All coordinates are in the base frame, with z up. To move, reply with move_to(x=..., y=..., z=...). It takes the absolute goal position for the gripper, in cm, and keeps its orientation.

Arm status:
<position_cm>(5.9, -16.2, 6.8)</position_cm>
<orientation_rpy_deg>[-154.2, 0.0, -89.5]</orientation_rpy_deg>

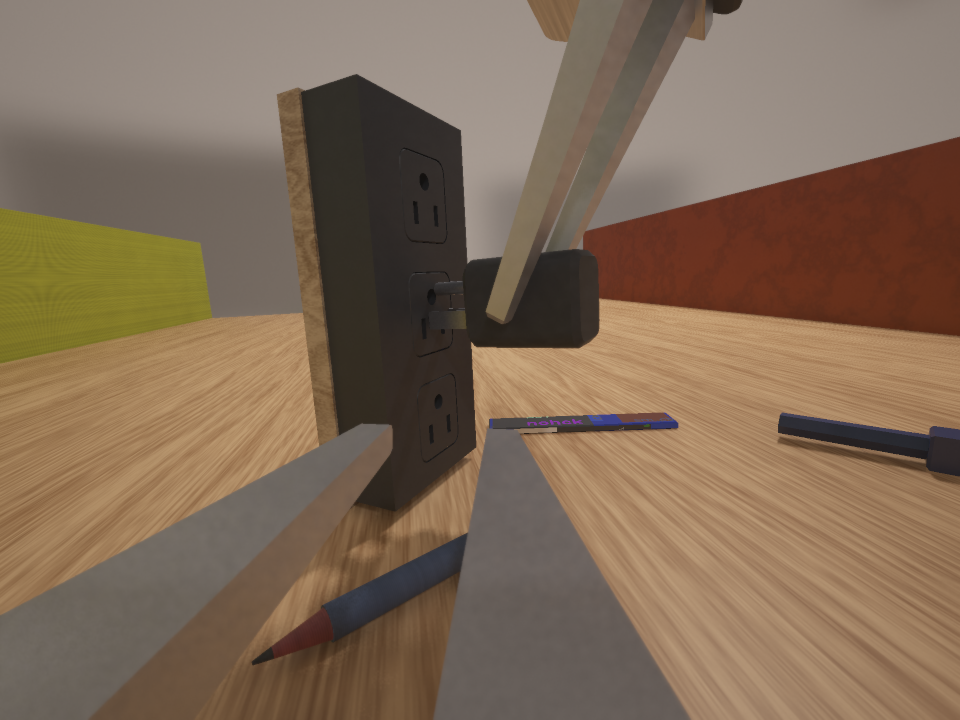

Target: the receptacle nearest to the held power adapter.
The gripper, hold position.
move_to(x=5.9, y=-16.2, z=6.8)

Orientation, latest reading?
[-154.2, 0.0, -89.5]
